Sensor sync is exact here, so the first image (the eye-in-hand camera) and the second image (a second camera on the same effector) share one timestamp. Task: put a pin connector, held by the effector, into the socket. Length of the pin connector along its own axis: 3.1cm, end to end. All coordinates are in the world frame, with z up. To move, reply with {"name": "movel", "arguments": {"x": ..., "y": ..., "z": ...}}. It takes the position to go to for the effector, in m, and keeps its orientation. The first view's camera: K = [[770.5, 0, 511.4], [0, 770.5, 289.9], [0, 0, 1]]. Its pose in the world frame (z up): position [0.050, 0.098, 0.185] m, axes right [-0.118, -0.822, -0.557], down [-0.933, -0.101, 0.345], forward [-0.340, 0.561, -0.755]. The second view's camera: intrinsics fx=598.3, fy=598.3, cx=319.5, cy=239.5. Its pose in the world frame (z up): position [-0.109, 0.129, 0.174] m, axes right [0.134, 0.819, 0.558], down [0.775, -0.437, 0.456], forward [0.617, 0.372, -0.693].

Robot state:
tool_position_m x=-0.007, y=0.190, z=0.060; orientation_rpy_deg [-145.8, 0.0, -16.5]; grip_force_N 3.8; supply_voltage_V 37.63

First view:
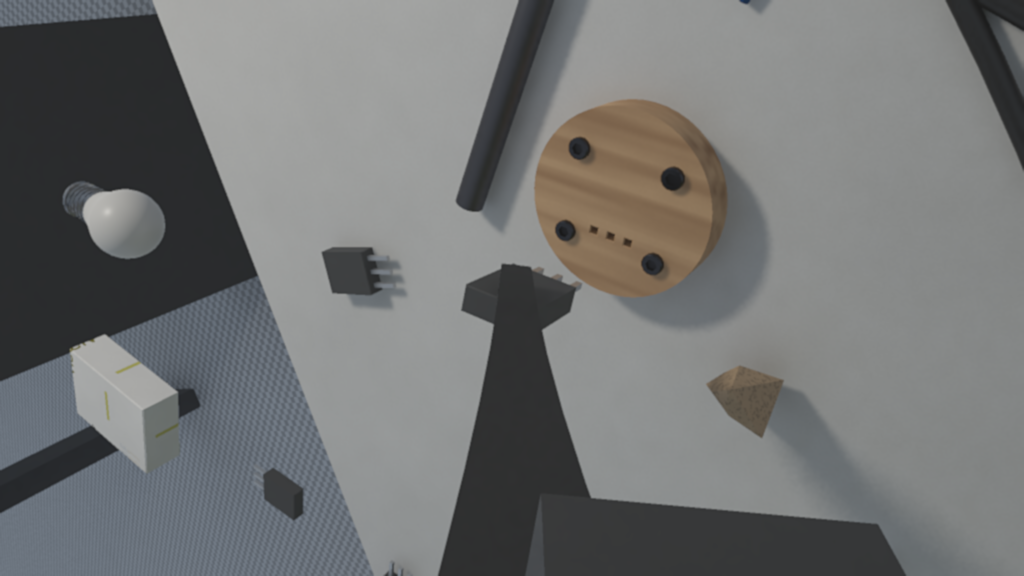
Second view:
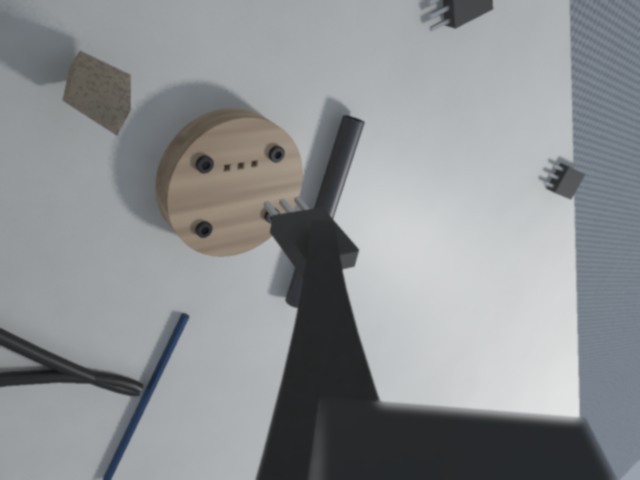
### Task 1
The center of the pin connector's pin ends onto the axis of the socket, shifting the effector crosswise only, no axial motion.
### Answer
{"name": "movel", "arguments": {"x": -0.006, "y": 0.191, "z": 0.060}}
